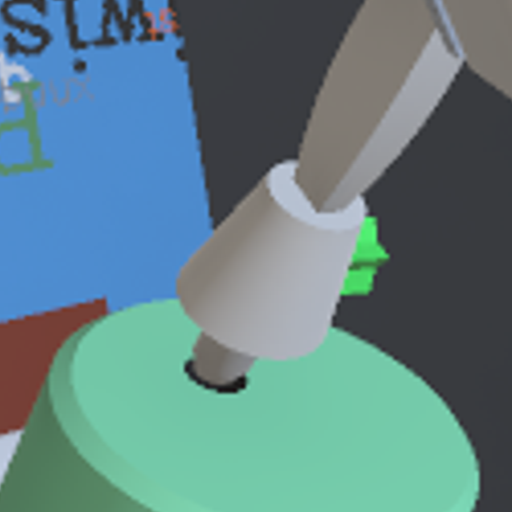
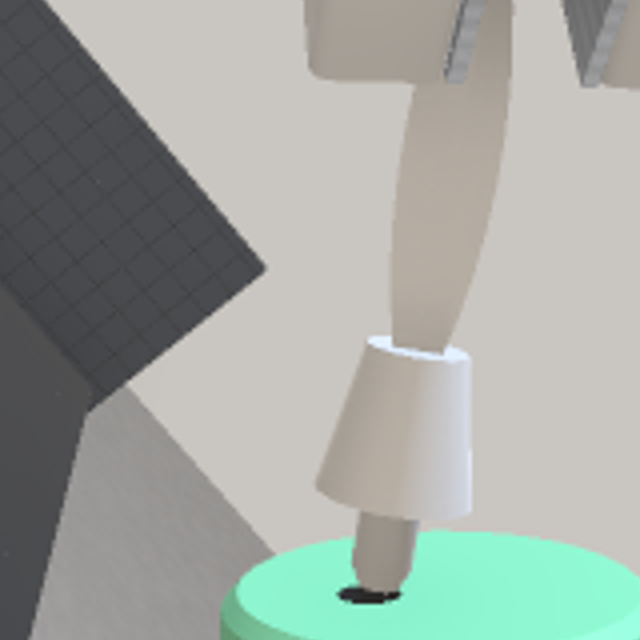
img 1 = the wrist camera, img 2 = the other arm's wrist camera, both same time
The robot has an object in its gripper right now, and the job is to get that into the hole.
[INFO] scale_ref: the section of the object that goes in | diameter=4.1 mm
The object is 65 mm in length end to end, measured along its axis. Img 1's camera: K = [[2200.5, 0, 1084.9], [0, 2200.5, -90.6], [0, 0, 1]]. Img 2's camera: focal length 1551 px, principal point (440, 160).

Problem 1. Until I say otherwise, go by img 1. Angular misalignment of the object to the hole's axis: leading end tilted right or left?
left

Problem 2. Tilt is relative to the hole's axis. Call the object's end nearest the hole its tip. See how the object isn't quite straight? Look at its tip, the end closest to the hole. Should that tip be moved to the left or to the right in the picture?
Right

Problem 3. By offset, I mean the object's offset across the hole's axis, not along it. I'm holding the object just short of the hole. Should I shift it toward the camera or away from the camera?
I should shift it away from the camera.

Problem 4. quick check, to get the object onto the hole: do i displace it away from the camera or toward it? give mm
away from the camera, 1 mm

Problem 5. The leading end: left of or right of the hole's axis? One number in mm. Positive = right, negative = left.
0

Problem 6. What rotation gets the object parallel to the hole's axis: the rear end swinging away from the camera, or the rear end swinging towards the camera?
away

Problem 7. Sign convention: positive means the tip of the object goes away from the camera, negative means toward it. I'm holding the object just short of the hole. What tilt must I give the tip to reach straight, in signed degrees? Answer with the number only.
-8
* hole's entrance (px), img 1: (216, 374)
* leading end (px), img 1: (214, 370)
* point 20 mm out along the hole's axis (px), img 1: (324, 130)
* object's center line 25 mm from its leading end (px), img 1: (375, 97)
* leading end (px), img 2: (377, 585)
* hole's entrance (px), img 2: (369, 594)
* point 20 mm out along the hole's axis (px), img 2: (368, 299)
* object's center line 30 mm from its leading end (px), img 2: (452, 145)
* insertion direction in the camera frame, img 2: [0.00, 1.00, 0.03]
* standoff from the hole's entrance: 1 mm
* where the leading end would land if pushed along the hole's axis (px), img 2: (377, 598)
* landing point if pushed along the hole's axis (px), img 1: (209, 380)

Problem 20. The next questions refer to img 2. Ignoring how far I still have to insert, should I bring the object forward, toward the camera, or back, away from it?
I should bring it back.

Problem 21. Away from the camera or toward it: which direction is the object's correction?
Away from the camera.
